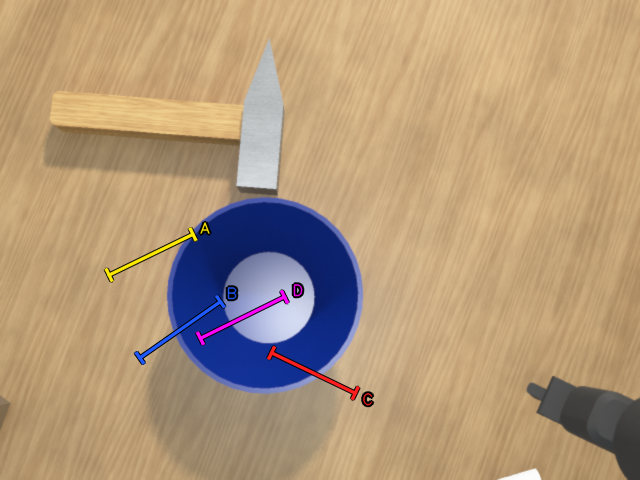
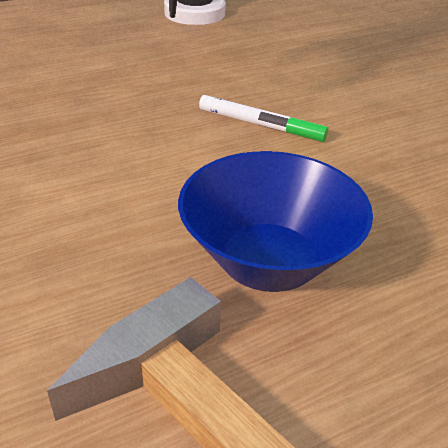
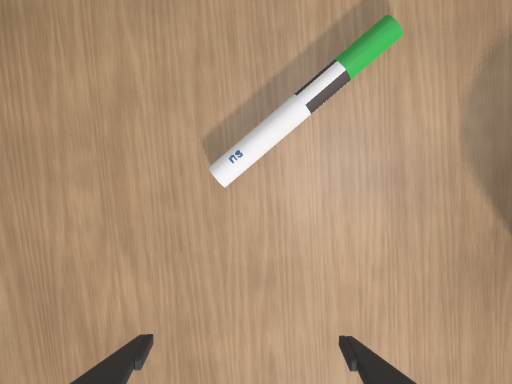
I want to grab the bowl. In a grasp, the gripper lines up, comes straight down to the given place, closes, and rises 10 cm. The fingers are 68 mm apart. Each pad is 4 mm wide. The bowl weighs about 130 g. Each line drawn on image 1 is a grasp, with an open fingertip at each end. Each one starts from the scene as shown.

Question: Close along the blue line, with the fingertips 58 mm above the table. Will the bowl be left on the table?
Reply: Yes

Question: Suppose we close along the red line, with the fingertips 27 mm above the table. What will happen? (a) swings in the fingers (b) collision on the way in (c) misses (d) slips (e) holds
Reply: a
